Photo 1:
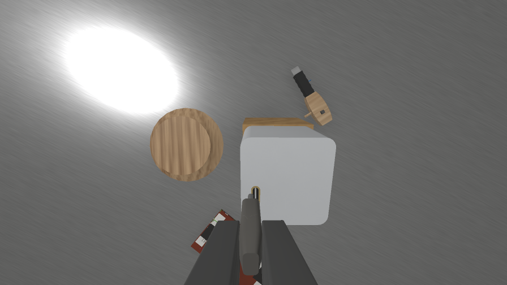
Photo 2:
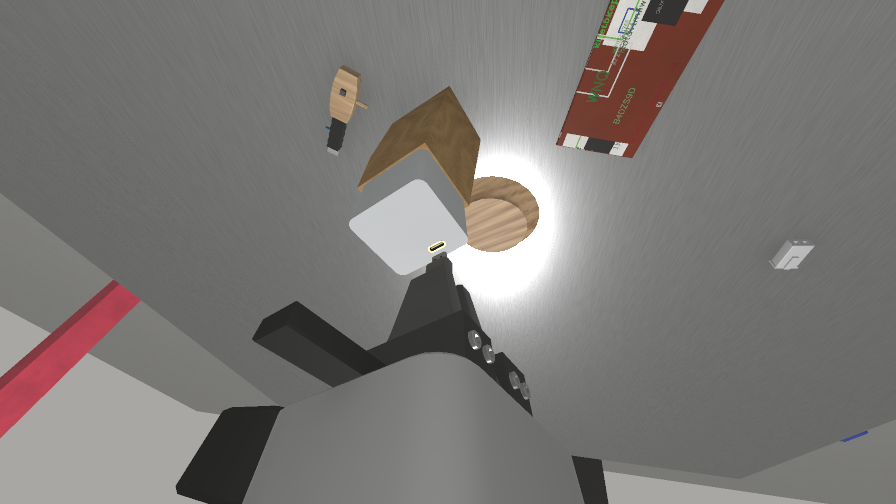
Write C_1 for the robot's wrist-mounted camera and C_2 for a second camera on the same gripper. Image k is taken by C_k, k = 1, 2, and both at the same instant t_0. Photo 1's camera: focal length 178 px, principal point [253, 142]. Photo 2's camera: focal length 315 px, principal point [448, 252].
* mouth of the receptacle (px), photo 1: [255, 195]
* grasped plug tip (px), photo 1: [250, 201]
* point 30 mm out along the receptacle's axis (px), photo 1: [256, 245]
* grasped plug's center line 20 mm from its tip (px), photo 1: [250, 234]
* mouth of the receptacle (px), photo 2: [436, 246]
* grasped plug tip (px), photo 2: [439, 255]
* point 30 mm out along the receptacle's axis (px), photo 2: [435, 289]
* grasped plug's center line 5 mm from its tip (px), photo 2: [439, 262]
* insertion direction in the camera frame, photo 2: [-0.02, -0.63, 0.77]
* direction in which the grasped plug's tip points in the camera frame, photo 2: [-0.01, -0.62, 0.78]
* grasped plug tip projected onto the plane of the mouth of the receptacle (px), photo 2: [439, 249]
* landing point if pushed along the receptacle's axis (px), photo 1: [250, 195]
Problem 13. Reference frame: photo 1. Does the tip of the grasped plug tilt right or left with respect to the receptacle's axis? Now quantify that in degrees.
0.9° left
